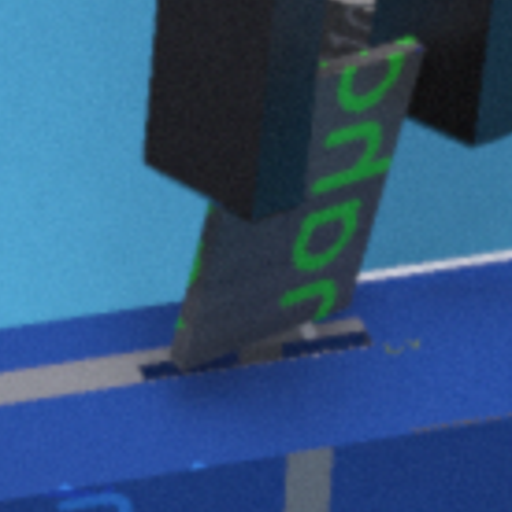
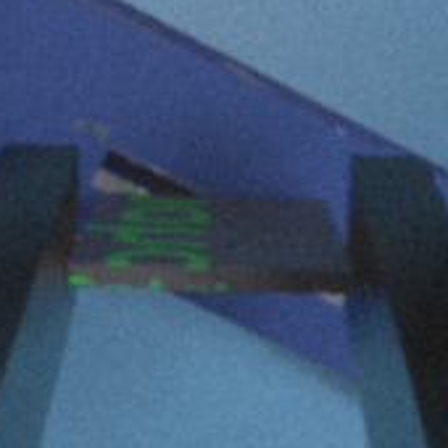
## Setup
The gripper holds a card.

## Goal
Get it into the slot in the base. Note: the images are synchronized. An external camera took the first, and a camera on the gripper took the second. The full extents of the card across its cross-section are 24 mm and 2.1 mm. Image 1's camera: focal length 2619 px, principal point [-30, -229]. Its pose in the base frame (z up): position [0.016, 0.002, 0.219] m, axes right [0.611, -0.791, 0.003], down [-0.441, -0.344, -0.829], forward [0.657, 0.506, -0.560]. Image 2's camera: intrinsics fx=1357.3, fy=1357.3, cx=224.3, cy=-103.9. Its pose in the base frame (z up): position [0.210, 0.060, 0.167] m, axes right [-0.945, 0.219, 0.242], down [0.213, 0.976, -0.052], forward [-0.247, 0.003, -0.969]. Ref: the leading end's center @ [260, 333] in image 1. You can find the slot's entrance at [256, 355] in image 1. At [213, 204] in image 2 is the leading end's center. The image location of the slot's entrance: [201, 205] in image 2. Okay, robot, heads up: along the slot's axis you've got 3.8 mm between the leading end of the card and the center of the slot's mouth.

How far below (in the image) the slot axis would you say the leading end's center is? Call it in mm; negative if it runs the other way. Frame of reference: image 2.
-1

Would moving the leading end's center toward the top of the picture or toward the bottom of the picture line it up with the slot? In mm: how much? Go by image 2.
Down, 1 mm
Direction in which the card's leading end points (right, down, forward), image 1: [-0.18, 0.90, 0.41]
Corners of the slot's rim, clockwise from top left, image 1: [137, 365], [366, 329], [374, 344], [143, 381]
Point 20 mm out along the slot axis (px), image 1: [262, 197]

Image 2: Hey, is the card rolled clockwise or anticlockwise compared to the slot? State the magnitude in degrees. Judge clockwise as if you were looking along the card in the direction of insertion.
Anticlockwise, 26°
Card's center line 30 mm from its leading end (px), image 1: [329, 83]
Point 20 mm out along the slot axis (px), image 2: [237, 261]
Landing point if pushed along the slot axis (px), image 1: [259, 363]

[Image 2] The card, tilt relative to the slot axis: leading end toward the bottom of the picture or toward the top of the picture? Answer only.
Down

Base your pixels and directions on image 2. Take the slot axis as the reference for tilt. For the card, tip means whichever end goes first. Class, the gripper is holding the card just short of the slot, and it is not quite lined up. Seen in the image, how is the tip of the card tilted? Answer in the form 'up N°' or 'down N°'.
down 5°
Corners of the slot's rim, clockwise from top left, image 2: [109, 147], [300, 242], [290, 262], [98, 167]

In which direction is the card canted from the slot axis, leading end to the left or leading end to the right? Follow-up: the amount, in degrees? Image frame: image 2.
Right, 11°

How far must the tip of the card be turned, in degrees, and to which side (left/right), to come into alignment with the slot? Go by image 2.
11 degrees, left
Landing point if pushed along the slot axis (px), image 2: [206, 195]
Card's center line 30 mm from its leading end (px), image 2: [210, 272]
